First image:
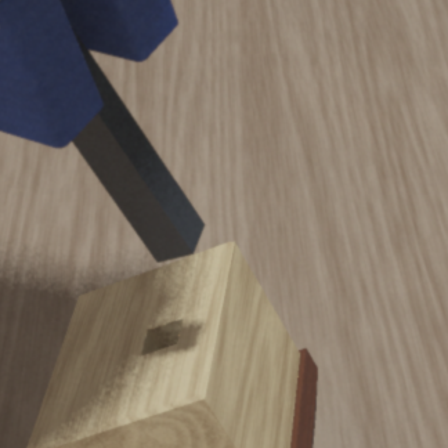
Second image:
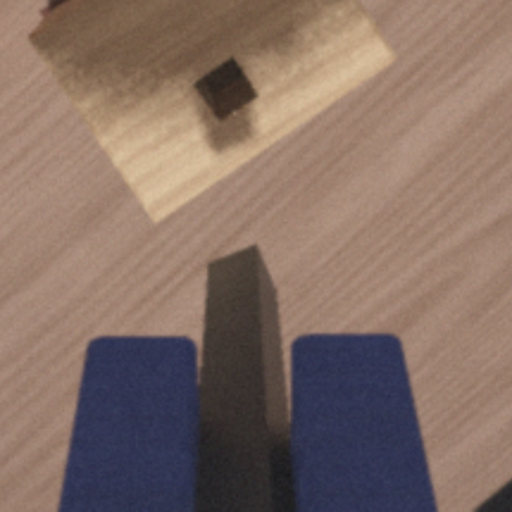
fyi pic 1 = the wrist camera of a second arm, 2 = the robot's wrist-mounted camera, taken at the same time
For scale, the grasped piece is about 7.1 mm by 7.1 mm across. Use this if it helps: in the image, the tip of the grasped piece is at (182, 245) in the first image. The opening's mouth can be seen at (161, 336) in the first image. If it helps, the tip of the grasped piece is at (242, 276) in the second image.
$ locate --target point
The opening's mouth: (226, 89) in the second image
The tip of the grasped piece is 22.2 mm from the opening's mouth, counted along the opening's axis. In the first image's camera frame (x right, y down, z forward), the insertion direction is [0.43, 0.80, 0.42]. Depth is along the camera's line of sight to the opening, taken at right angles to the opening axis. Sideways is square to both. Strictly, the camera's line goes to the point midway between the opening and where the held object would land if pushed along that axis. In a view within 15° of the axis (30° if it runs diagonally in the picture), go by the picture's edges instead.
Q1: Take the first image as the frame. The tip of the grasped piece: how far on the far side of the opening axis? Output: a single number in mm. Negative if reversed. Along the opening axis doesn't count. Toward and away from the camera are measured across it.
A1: -17.5
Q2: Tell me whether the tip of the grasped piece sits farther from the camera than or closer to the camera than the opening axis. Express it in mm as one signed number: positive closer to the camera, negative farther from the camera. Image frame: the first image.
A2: 17.5
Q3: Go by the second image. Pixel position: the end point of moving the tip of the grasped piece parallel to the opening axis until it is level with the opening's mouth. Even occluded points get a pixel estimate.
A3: (231, 221)
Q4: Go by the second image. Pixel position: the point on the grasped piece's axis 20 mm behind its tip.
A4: (243, 346)
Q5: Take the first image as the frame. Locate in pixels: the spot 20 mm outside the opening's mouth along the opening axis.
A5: (107, 252)
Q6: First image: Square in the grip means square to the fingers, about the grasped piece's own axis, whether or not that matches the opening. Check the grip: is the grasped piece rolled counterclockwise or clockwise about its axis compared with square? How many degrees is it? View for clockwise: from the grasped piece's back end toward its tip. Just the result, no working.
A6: 21° counterclockwise
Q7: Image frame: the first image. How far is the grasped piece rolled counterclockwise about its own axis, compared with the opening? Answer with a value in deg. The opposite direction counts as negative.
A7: -11
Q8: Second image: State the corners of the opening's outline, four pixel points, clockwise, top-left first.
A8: (192, 83), (232, 56), (259, 95), (219, 122)
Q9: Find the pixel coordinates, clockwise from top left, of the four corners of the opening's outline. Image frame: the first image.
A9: (147, 330), (182, 317), (177, 343), (140, 355)
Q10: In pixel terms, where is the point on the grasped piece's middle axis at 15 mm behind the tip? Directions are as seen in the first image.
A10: (135, 177)
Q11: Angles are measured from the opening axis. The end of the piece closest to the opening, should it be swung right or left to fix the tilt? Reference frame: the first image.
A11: It should be swung left.
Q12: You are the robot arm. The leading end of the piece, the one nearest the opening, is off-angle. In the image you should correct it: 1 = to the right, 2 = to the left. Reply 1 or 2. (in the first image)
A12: 2
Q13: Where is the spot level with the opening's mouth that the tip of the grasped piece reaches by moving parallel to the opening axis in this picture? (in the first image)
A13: (243, 345)
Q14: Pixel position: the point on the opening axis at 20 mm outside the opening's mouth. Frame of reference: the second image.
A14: (235, 119)
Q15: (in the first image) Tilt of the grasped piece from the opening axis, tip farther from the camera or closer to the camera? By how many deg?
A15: 3° farther
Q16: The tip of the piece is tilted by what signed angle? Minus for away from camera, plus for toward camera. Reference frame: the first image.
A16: -3°
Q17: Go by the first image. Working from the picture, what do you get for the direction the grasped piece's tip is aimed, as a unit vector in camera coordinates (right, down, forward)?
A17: [0.46, 0.75, 0.48]
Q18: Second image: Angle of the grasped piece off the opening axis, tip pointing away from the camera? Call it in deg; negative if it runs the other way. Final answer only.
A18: 0
